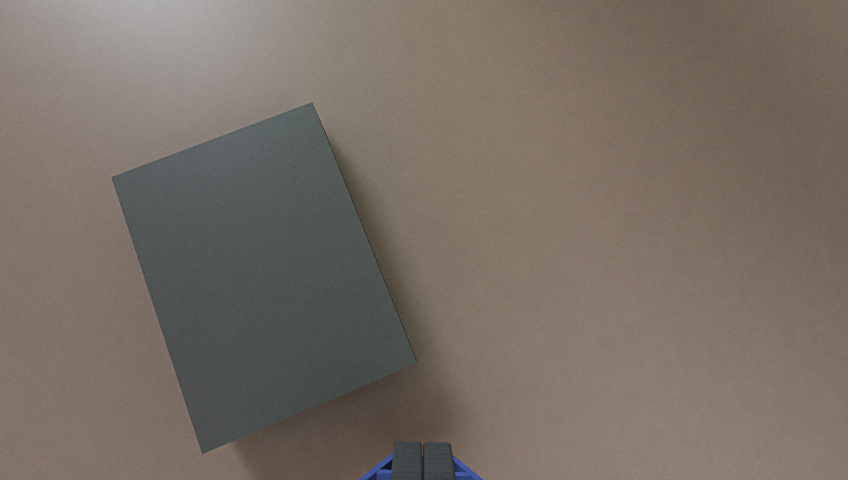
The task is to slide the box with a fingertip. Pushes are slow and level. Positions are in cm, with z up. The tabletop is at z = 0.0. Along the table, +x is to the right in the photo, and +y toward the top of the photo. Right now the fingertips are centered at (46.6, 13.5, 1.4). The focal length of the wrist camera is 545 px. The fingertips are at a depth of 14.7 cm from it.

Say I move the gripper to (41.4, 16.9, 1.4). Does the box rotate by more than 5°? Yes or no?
Yes
